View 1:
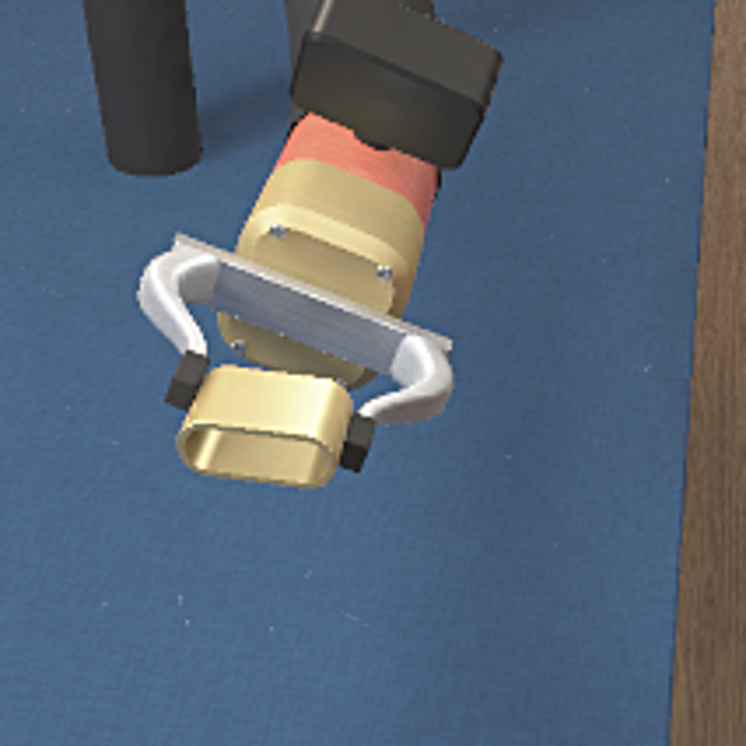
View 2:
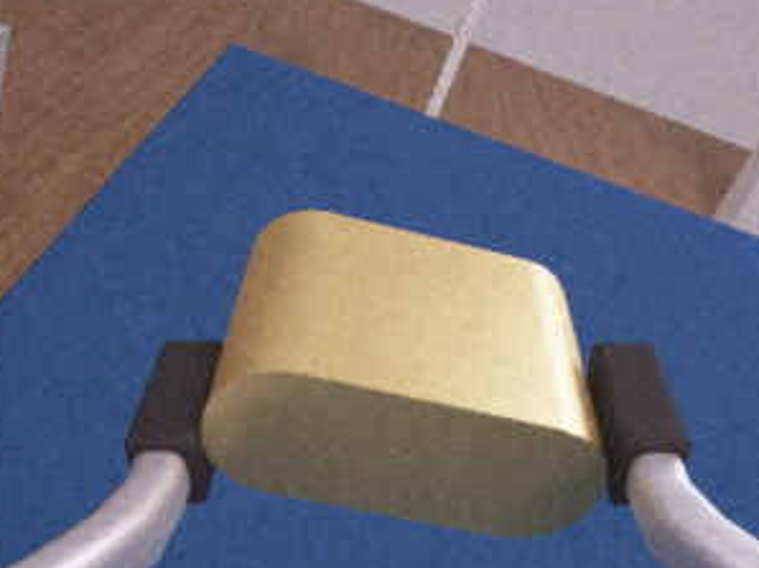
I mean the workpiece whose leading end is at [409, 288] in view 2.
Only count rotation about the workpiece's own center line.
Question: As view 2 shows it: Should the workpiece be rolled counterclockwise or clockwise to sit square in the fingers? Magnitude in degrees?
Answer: 16 degrees counterclockwise
